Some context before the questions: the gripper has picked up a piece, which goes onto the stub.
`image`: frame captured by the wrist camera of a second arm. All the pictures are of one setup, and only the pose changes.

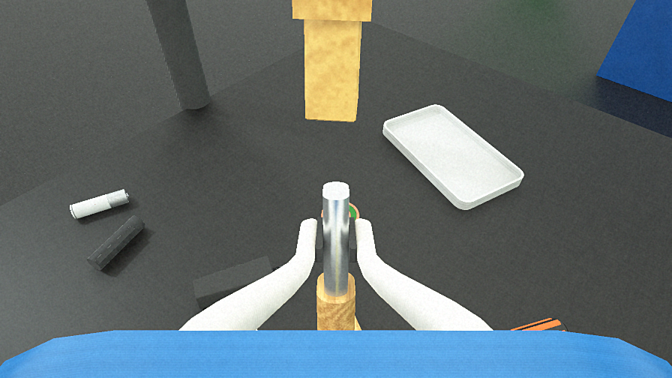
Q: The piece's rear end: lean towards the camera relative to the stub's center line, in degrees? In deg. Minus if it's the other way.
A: 5
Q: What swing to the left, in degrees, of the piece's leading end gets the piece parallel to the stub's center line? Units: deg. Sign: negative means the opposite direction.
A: -1
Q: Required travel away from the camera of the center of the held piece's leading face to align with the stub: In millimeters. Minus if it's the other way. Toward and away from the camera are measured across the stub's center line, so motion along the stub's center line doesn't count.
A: -6
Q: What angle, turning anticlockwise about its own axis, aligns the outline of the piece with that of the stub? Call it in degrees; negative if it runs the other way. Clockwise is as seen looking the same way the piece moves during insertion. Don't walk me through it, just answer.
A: 4

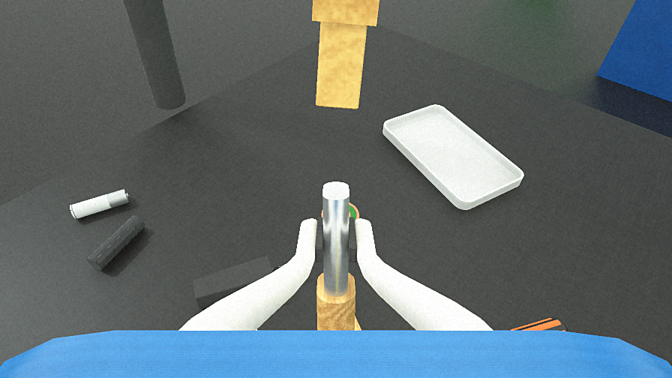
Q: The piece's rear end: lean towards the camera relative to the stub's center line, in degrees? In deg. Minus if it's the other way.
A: 5
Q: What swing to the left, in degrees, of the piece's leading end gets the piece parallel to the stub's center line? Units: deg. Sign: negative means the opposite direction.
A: -5
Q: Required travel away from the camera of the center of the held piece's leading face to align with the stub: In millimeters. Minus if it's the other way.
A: -25
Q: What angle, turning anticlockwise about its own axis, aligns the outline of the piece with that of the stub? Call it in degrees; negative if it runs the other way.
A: 0
